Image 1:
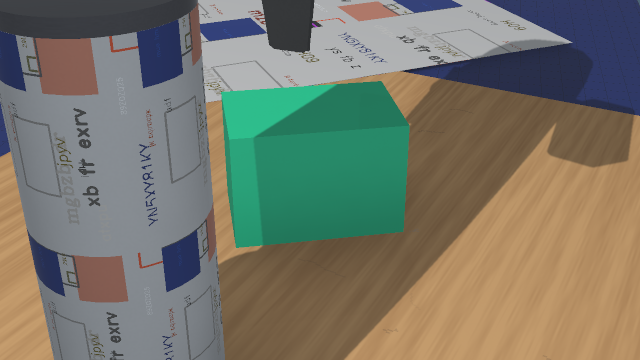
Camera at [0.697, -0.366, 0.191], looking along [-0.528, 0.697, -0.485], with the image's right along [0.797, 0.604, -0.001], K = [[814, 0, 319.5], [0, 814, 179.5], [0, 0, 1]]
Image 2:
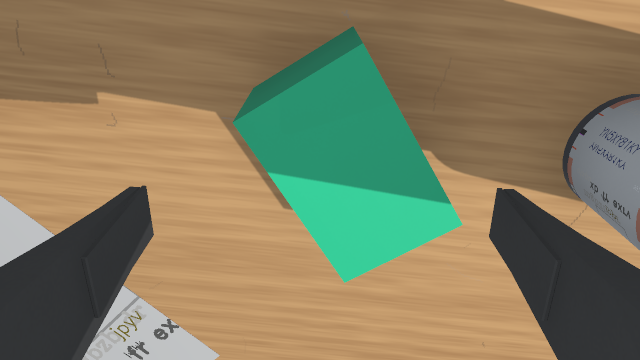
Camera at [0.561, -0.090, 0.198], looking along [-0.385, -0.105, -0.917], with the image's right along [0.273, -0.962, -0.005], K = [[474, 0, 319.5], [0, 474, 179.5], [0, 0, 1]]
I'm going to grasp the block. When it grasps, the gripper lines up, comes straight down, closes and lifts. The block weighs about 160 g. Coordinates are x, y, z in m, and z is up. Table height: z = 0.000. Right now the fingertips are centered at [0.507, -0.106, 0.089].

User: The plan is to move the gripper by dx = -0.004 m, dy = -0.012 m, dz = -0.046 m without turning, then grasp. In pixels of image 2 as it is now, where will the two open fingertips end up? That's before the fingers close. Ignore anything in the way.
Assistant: [226, 169] and [476, 171]

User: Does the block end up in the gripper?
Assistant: Yes
